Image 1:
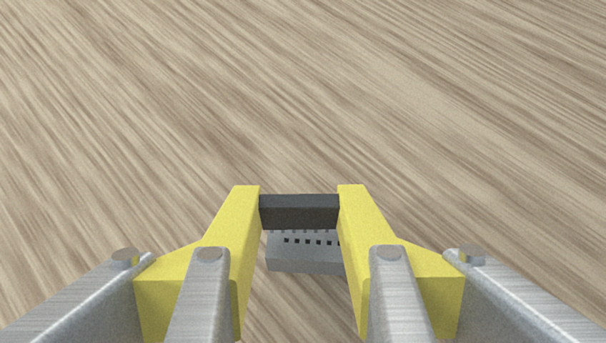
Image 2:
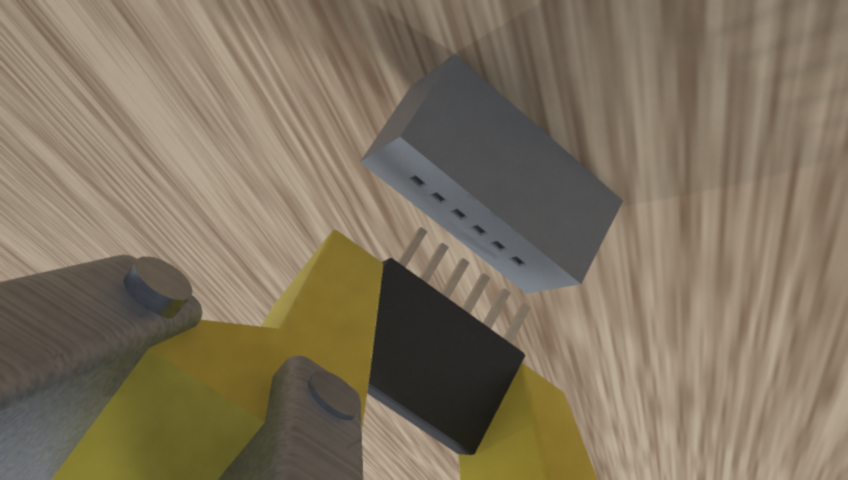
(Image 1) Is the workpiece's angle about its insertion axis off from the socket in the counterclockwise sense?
Yes.
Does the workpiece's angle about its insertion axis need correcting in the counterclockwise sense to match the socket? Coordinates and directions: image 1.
No.
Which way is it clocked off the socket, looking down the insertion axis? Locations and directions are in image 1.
Counterclockwise
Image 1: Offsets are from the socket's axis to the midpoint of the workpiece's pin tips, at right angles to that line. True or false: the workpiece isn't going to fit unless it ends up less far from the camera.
True
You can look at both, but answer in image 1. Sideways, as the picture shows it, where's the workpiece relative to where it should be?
Too far left
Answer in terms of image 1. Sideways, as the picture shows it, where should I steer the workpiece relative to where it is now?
Further right
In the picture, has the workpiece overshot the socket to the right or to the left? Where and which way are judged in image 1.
It has overshot to the left.
